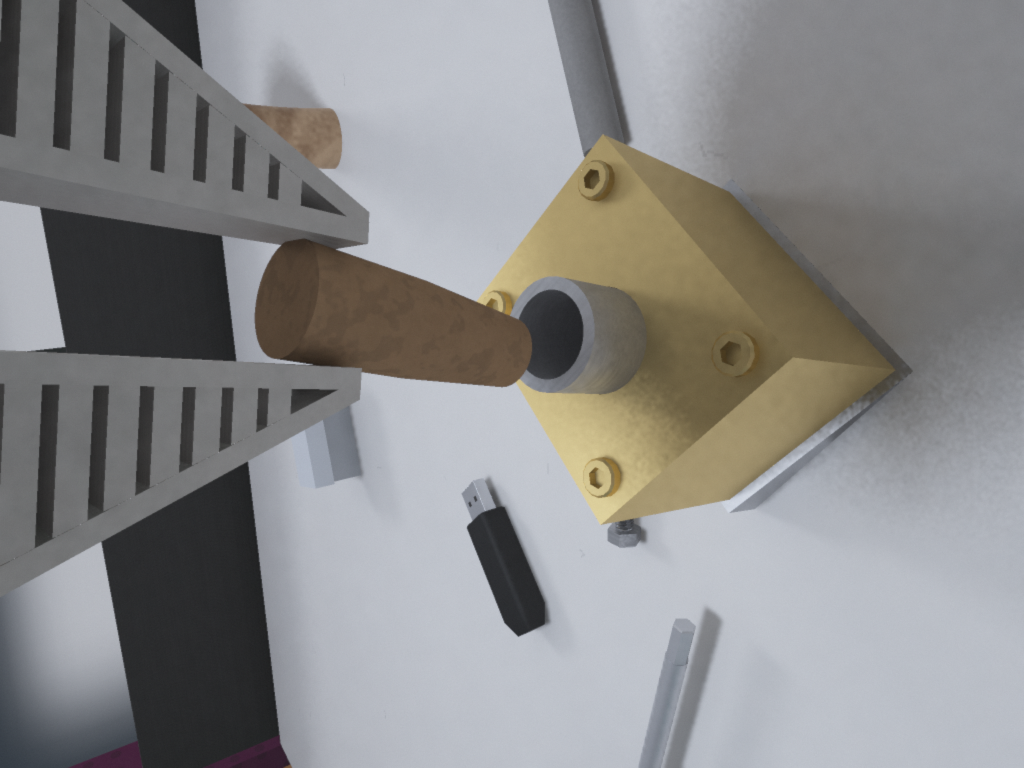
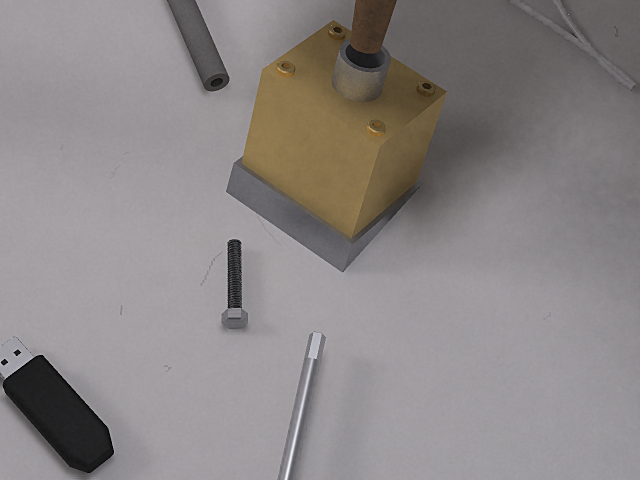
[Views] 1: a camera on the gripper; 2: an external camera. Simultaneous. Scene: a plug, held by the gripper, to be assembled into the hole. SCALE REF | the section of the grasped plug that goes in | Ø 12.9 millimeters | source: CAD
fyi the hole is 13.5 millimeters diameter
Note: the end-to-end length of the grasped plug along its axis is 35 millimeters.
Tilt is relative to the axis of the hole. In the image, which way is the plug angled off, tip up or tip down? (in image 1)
Tip down

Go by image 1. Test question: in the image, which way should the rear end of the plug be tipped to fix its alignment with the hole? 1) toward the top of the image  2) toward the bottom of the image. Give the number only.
2

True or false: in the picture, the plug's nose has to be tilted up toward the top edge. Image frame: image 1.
True

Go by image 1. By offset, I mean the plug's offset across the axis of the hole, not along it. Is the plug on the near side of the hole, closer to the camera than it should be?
No

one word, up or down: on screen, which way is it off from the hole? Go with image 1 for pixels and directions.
down

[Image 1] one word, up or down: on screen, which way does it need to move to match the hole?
up

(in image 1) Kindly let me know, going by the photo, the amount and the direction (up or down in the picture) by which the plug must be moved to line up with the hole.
Up, 3 mm
